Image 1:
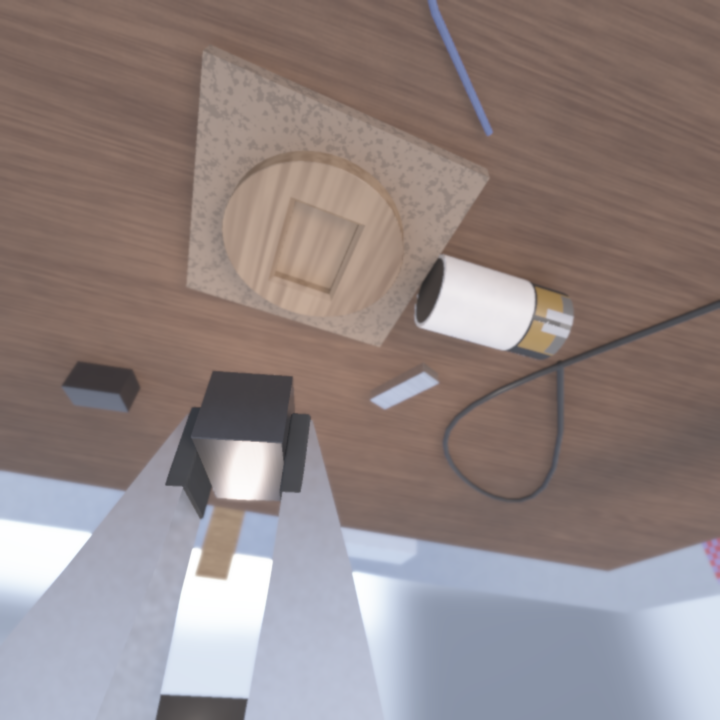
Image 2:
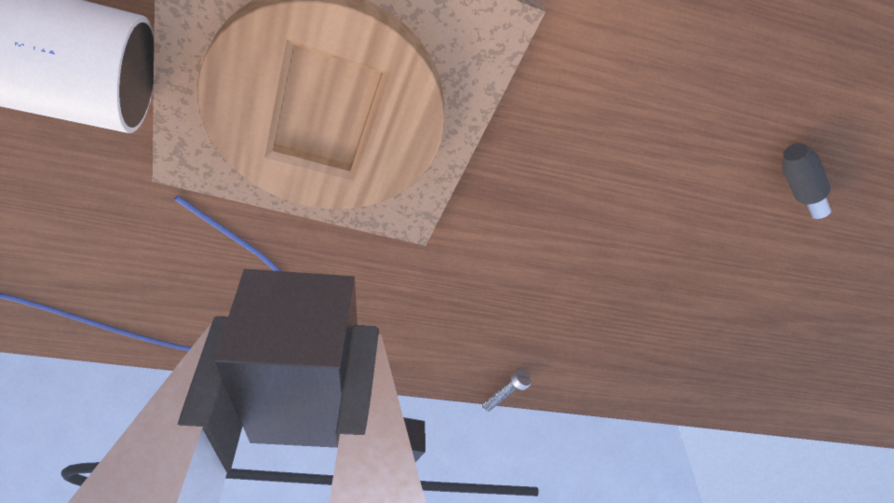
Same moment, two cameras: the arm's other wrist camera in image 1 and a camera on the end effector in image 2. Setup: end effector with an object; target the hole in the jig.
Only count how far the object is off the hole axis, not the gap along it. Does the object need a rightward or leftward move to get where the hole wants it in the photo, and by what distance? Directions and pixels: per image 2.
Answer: Leftward, 5 mm

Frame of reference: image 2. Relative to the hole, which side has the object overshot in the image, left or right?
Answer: Right

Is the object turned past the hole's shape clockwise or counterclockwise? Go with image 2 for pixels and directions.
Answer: counterclockwise

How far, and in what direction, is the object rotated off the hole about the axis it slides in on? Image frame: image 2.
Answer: 16 degrees counterclockwise
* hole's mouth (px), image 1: [313, 255]
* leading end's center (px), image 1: [259, 409]
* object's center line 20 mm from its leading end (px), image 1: [246, 471]
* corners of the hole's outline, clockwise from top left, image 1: [294, 203], [358, 227], [328, 297], [273, 279]
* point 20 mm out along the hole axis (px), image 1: [305, 286]
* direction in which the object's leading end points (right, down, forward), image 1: [0.02, -0.75, 0.66]
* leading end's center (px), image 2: [308, 321]
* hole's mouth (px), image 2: [324, 117]
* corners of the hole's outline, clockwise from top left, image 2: [292, 48], [382, 76], [349, 175], [271, 154]
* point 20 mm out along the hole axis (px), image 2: [316, 158]
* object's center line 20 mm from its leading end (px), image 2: [290, 406]
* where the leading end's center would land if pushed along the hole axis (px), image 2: [340, 117]
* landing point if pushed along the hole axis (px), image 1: [300, 254]

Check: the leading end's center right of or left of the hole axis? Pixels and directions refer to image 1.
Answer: left

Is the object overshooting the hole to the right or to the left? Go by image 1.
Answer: left
